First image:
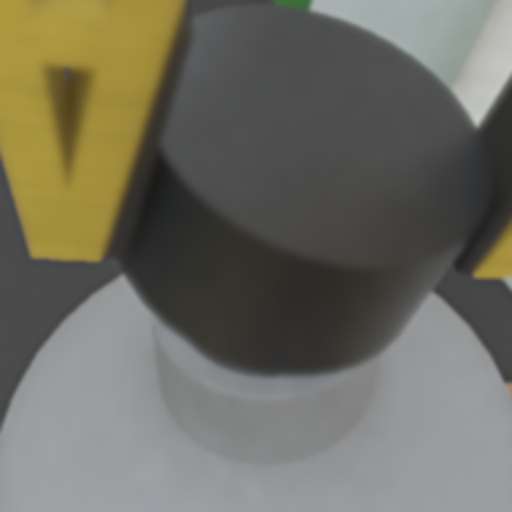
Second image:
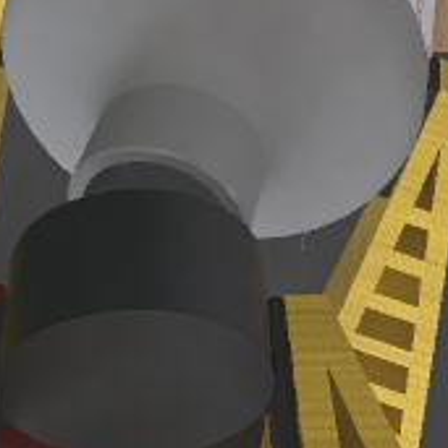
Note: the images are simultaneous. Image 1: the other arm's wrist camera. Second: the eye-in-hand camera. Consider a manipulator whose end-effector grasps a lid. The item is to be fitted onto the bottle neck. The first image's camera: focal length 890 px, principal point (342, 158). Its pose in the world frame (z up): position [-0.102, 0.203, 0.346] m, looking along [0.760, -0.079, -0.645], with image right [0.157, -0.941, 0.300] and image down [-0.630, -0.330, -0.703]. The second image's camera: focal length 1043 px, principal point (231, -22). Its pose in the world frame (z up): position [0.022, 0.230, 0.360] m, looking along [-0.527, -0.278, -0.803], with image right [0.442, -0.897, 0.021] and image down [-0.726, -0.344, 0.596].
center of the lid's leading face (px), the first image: (272, 237)
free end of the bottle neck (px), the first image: (270, 293)
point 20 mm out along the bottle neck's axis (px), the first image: (276, 103)
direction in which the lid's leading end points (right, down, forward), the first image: [-0.34, 0.67, 0.66]
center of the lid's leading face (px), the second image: (137, 268)
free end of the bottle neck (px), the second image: (155, 219)
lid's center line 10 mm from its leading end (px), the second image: (136, 363)
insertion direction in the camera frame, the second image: [0.20, -0.54, 0.82]
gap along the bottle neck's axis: 6.6 mm
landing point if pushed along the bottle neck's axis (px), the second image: (156, 217)
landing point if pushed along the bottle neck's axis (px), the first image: (270, 291)
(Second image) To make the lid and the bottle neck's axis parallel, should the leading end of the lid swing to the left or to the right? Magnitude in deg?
16° right
